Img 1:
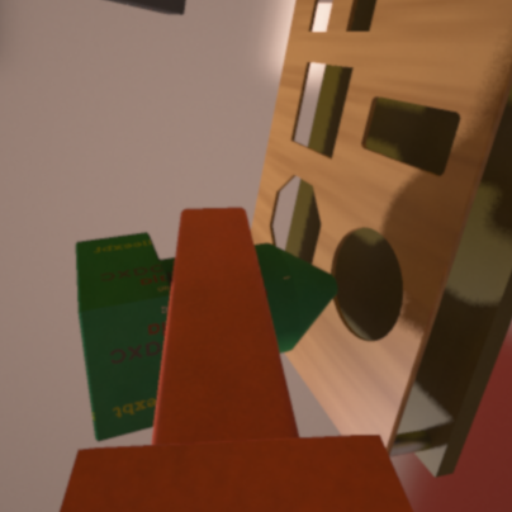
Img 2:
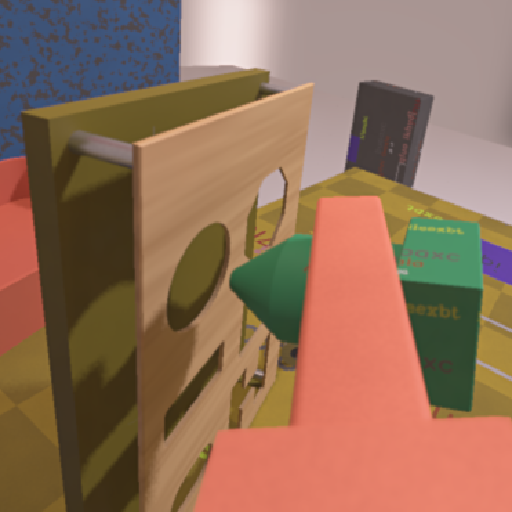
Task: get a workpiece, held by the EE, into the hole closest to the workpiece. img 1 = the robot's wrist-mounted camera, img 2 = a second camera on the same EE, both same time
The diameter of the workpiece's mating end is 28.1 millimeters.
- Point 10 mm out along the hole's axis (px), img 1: (332, 283)
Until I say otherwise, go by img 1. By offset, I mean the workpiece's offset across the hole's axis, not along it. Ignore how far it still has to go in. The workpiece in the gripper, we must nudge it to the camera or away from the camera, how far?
To the camera, 1.8 mm.
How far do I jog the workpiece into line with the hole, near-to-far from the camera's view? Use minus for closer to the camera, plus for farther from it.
-1.8 mm
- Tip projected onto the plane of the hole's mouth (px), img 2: (205, 270)
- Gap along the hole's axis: 9.0 mm
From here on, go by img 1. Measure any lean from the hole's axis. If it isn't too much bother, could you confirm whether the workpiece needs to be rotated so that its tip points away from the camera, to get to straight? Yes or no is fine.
Yes
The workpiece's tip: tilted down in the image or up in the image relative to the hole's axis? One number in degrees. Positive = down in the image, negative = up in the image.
-9
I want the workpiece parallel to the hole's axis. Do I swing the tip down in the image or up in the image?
Down
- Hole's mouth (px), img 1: (362, 282)
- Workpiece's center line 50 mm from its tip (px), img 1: (148, 320)
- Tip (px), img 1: (331, 284)
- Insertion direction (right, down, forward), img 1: [0.93, 0.06, 0.36]
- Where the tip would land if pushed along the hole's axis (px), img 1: (358, 284)
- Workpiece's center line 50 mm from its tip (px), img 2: (415, 301)
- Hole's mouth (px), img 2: (202, 276)
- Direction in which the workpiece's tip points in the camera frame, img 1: [0.95, -0.11, 0.30]
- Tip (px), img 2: (234, 279)
